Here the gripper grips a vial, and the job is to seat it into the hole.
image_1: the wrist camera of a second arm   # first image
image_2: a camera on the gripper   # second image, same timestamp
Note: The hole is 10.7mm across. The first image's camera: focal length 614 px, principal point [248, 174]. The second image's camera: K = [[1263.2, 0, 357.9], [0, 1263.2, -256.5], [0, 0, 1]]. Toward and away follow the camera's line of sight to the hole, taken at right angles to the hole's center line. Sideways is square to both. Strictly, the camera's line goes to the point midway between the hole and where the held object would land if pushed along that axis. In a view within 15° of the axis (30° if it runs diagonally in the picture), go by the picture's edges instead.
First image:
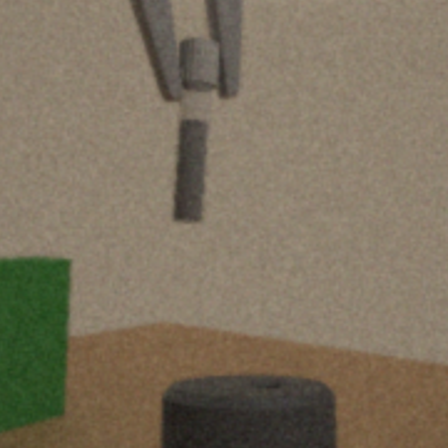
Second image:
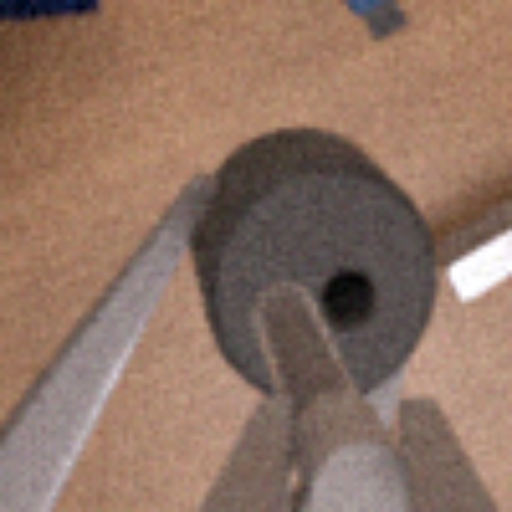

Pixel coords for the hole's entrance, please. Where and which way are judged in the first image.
[269, 384]

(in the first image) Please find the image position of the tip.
[187, 222]

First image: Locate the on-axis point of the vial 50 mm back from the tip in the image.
[198, 61]

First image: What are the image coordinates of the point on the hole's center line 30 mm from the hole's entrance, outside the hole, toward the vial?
[268, 275]

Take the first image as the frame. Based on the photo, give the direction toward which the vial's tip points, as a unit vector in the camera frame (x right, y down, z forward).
[-0.06, 0.99, -0.14]

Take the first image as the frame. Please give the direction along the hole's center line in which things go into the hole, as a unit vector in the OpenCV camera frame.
[0.00, 0.98, -0.19]

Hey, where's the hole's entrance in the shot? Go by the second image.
[349, 298]

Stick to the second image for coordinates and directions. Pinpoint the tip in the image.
[282, 309]

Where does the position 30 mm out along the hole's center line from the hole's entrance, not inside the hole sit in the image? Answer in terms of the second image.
[382, 352]

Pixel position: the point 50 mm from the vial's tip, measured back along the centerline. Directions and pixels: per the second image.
[350, 471]

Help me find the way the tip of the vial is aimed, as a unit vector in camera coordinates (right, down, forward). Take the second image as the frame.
[-0.23, 0.03, 0.97]

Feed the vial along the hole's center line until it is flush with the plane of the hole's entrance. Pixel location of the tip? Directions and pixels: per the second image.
[249, 234]

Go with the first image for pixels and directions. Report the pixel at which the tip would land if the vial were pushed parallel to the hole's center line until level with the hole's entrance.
[184, 382]

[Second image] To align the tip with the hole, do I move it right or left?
right

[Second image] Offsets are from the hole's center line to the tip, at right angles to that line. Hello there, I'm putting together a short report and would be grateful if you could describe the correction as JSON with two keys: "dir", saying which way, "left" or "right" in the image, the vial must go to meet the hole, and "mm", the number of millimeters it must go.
{"dir": "right", "mm": 11.2}

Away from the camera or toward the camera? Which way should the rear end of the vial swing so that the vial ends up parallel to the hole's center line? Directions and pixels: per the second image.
toward

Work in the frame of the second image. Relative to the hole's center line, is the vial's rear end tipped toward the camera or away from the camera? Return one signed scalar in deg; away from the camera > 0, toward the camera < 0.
5

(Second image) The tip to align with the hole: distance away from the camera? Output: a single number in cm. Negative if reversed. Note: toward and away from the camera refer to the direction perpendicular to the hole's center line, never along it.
2.16

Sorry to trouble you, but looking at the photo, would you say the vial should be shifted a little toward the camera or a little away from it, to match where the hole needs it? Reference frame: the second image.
away

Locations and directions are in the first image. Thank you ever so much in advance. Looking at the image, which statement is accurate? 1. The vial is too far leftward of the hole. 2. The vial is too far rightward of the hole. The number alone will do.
1

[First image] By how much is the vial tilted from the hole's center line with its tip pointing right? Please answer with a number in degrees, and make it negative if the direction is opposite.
-3
